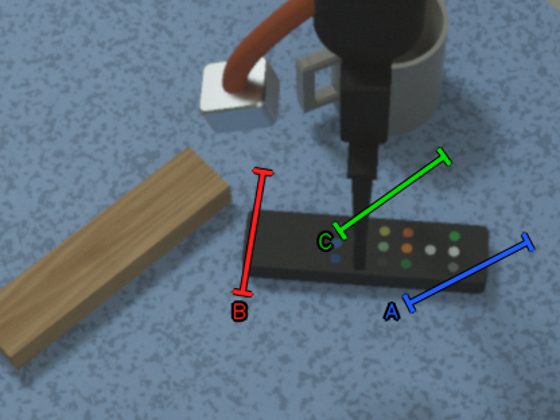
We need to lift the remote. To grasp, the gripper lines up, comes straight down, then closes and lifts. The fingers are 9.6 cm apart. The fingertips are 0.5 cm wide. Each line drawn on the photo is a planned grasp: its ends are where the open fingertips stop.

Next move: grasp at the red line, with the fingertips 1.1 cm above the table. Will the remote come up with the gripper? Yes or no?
Yes
